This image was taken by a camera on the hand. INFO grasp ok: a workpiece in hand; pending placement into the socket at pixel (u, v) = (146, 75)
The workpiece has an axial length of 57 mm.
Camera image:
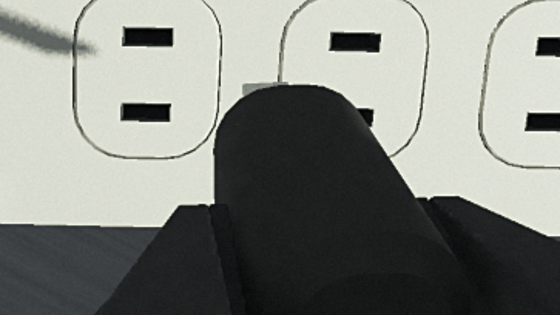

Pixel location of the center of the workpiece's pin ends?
x=264, y=129

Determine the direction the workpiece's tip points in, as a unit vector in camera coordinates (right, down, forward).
[-0.05, -0.28, 0.96]

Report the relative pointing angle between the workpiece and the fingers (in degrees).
3°

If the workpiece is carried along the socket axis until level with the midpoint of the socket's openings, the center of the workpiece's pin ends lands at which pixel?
x=250, y=80

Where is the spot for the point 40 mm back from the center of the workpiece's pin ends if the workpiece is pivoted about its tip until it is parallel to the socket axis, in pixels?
x=309, y=283

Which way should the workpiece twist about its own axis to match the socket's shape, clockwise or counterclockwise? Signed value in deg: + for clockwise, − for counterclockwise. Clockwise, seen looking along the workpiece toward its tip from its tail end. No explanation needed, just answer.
4

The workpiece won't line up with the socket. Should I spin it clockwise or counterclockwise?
Spin it 4° clockwise.

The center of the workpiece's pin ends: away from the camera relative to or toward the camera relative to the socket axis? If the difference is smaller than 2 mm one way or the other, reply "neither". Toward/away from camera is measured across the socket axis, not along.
away

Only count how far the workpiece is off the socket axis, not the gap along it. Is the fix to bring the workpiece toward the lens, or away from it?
Toward the lens, 3.5 mm.

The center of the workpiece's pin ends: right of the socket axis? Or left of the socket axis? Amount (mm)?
right, 16.0 mm

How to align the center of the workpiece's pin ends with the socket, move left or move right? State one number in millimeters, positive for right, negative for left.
-16.0

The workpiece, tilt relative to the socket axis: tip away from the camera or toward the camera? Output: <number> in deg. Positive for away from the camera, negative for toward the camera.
-1

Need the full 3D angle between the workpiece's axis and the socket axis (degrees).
3°
